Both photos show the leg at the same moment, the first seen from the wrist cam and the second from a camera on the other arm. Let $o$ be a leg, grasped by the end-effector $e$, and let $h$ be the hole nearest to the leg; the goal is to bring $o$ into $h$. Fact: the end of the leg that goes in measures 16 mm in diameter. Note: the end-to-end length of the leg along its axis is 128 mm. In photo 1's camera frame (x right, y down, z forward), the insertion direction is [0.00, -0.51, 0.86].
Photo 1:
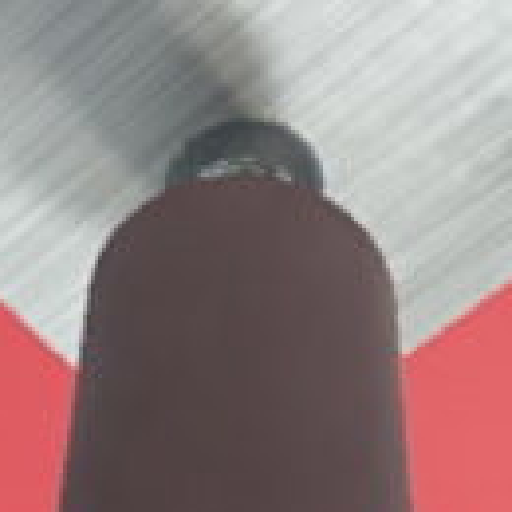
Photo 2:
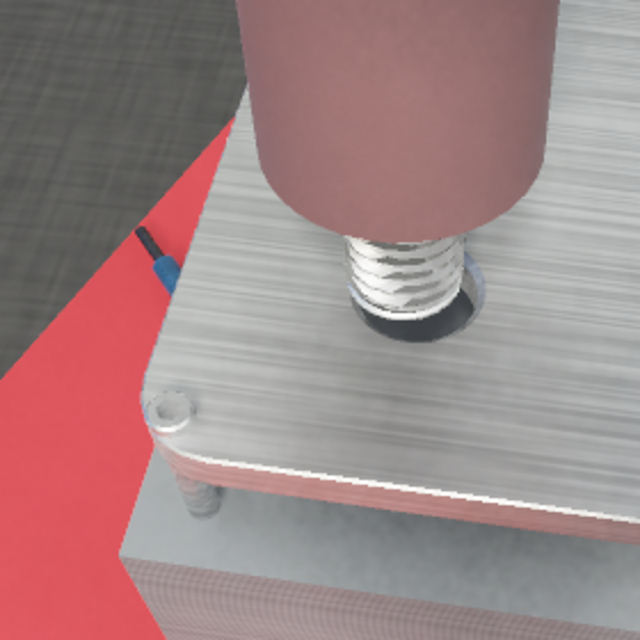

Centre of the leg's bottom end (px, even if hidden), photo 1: x=243, y=215
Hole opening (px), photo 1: x=244, y=187
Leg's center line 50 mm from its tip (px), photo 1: x=236, y=455
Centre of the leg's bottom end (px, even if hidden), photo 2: x=404, y=278
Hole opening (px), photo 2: x=417, y=288
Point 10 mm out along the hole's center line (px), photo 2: x=418, y=237
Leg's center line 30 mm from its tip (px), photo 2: x=400, y=90
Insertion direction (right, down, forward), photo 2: [-0.02, 0.49, 0.87]
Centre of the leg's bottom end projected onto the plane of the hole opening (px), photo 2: x=404, y=294
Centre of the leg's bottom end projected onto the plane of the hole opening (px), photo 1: x=242, y=203
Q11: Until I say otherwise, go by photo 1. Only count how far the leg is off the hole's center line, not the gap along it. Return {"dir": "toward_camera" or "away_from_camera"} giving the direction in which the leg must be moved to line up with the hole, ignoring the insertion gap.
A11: {"dir": "toward_camera"}
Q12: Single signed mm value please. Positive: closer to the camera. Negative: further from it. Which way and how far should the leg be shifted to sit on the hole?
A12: 2.1
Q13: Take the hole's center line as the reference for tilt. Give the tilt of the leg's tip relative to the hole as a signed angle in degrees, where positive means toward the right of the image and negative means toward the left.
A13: +2°
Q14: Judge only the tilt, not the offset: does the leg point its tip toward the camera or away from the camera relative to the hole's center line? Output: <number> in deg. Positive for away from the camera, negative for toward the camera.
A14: 1
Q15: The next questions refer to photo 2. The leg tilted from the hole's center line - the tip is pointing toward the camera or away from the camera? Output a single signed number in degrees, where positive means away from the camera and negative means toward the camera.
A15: -2
